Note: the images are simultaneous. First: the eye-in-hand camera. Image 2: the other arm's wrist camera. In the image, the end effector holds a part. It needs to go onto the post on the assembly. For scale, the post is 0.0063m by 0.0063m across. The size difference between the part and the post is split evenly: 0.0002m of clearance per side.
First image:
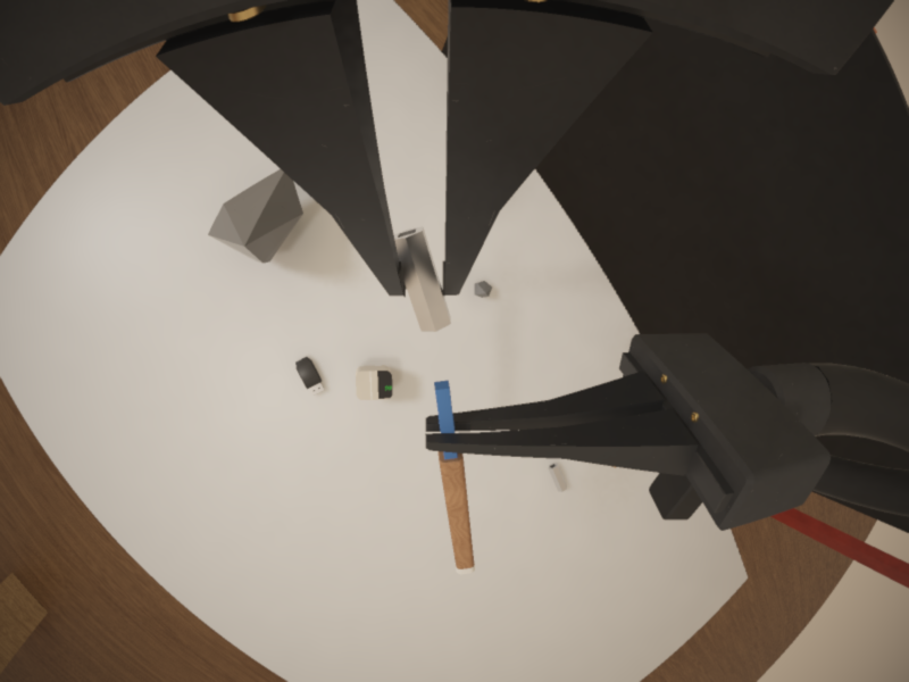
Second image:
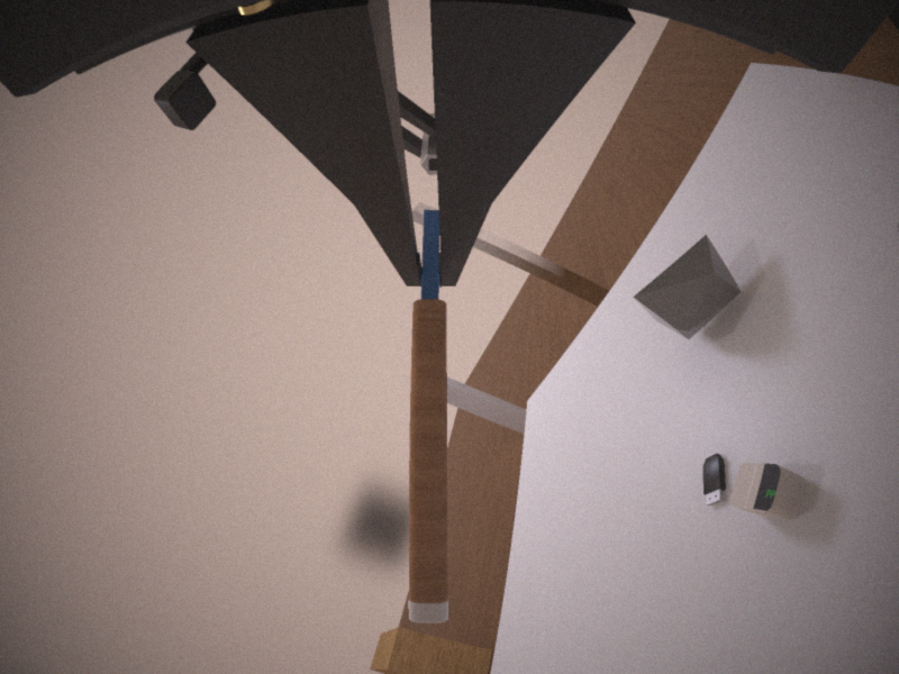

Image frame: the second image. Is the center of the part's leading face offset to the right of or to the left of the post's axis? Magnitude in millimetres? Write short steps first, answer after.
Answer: Leading end at (435, 164), post at (431, 214)
Gap along the axis ≈ 27.7 mm
Pushed straight on, it lands at (435, 213)
Its miss has a component of 3.4 px to the right
Scale that way ≈ 2.51 px/mm
Offset = 3.4 / 2.51 = 1.4 mm
Final answer: 1.4 mm right
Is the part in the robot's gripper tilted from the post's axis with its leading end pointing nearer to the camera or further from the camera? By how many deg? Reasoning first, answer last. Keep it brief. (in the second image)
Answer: Leading end at (435, 164)
10 mm back along its center line: (436, 152)
If it were straight, that would be at (436, 149)
The difference has a component of 2.8 px further from the camera
At about 1.55 px/mm, that's 2.8 / 1.55 = 1.8 mm
Its tail end leans asin(1.8 / 10) = 10° that way, so its leading end points nearer to the camera
Final answer: 10° nearer
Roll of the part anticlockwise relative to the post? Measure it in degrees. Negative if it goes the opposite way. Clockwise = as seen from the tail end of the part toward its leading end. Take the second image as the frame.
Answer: -5
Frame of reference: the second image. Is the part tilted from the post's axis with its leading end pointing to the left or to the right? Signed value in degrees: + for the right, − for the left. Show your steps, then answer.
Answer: Leading end at (435, 164)
10 mm back along its center line: (436, 152)
If it were straight, that would be at (436, 149)
The difference has a component of 0.2 px to the right
At about 2.21 px/mm, that's 0.2 / 2.21 = 0.1 mm
Its tail end leans asin(0.1 / 10) = 1° that way, so its leading end points to the left
Final answer: -1
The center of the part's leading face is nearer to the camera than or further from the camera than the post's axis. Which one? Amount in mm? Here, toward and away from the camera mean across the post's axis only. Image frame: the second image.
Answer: 0.7 mm nearer
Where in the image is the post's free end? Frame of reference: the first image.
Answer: (441, 385)
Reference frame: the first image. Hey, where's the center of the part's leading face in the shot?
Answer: (436, 324)
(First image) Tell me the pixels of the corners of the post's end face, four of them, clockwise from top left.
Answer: (433, 381), (448, 379), (450, 388), (434, 390)
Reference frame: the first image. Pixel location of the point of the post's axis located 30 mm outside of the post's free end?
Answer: (434, 320)
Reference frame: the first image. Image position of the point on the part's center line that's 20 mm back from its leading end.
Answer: (421, 278)
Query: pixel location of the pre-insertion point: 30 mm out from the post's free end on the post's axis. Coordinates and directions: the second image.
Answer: (432, 162)
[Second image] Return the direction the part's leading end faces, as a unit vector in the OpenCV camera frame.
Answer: [0.00, 0.86, -0.51]
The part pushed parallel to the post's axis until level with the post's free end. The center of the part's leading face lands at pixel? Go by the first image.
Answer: (443, 383)
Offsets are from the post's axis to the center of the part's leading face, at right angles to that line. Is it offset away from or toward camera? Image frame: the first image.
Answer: Away
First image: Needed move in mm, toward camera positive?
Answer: 1.3 mm
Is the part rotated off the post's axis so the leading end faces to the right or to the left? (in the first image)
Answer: right
